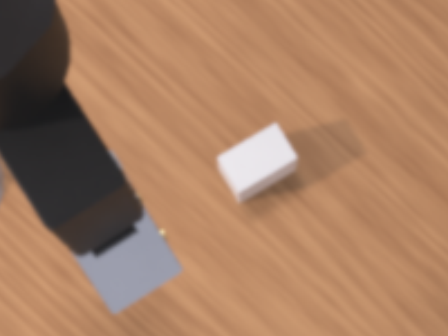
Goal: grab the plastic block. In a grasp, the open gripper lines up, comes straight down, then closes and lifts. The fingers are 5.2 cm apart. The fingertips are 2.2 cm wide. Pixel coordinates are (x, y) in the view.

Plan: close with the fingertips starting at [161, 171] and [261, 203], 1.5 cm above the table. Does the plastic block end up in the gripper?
No.
